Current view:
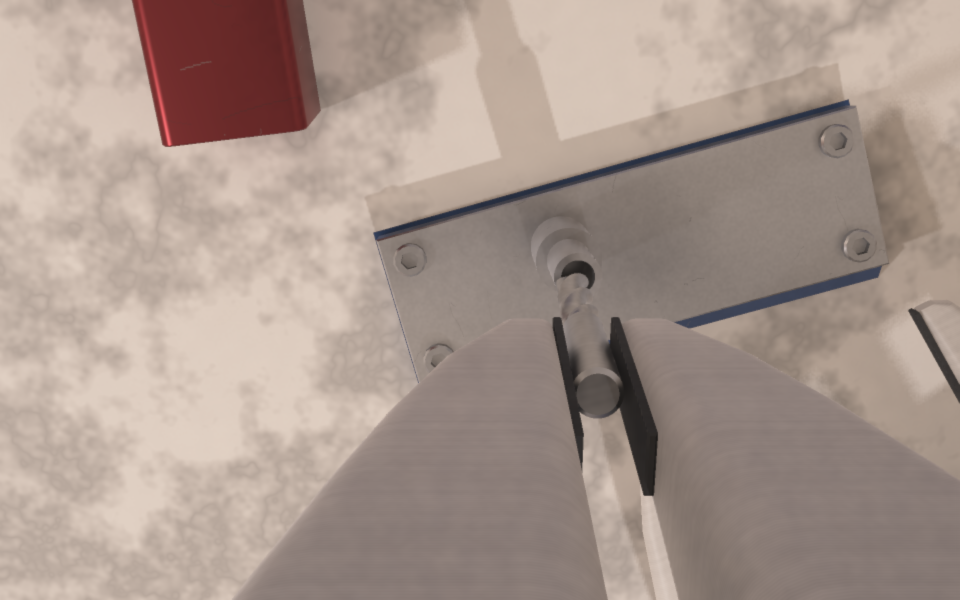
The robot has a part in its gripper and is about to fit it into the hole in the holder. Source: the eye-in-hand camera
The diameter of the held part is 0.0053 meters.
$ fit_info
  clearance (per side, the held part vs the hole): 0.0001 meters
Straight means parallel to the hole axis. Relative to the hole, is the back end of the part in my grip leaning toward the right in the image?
No

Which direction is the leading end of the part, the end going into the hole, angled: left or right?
right

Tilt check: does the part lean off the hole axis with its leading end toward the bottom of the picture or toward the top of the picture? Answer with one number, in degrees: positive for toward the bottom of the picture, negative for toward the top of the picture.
0

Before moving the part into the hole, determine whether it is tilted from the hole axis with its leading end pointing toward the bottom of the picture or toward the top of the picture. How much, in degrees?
0 deg

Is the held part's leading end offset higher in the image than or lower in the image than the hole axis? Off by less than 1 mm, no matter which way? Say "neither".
neither

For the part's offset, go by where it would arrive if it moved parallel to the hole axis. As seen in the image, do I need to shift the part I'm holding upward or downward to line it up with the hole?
upward

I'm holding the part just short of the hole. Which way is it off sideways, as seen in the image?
Left.

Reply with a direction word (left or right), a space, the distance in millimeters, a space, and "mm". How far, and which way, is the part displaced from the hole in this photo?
left 1.2 mm
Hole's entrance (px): (578,277)
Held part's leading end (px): (571,283)
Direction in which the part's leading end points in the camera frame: [0.05, -0.18, 0.98]

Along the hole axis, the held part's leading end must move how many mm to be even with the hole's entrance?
Hard to tell from nearly end-on: roughly 0 to 11 mm. A side view would help.
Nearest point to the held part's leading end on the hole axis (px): (579,279)
